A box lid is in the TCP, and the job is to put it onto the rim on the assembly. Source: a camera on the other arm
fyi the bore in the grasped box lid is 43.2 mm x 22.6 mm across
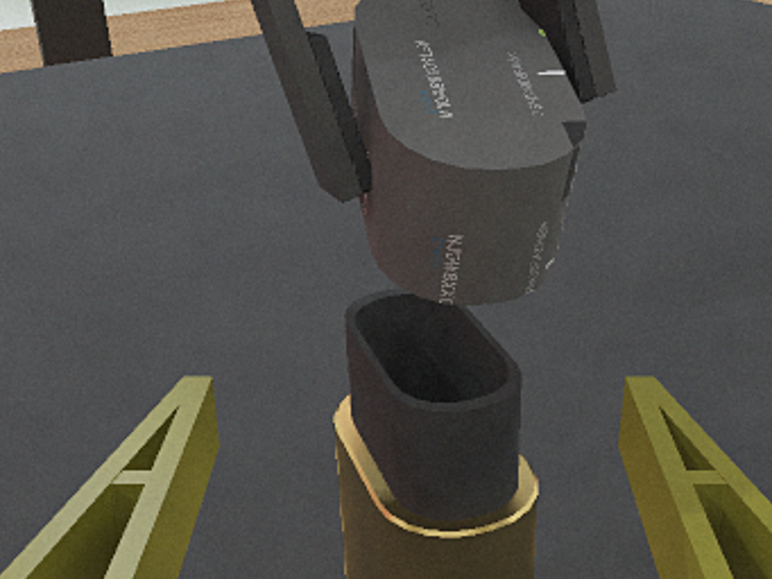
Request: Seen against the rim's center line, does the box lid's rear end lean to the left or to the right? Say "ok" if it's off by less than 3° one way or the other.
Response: Right
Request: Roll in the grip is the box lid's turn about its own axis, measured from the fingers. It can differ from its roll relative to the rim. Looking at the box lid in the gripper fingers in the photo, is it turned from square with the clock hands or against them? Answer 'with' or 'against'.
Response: with
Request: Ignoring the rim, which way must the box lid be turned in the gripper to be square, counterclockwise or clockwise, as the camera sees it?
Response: It must be turned counterclockwise in the gripper.
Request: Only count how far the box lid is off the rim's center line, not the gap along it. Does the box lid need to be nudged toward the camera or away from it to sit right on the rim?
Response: Away from it
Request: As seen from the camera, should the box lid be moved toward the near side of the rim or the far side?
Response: far
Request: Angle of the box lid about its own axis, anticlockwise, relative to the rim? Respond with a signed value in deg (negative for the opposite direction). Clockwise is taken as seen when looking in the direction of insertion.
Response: -9
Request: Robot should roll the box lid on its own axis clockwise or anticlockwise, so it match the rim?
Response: anticlockwise
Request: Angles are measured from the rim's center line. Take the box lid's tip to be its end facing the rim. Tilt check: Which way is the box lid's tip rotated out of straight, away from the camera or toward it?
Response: The tip is rotated 16° away from the camera.
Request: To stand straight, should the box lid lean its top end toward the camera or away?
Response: away
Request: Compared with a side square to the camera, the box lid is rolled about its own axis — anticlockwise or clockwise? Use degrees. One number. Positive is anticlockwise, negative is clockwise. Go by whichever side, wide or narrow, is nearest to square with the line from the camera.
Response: 16
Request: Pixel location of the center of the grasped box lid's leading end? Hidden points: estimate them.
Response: [446, 197]
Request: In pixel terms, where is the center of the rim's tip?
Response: [428, 343]
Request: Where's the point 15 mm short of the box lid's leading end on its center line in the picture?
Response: [457, 112]
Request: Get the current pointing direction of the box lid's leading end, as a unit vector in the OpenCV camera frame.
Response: [-0.08, 0.69, 0.72]
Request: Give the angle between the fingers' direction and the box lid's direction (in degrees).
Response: 30
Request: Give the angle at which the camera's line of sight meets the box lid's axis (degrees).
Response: 52
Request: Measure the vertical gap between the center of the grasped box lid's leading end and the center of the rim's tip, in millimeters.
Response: 26.1
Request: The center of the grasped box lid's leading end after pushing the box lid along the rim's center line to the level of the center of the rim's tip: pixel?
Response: [448, 346]
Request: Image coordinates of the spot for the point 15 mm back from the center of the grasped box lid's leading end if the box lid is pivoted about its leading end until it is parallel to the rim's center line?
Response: [445, 99]
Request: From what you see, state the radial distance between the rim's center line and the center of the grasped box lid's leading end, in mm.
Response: 3.6
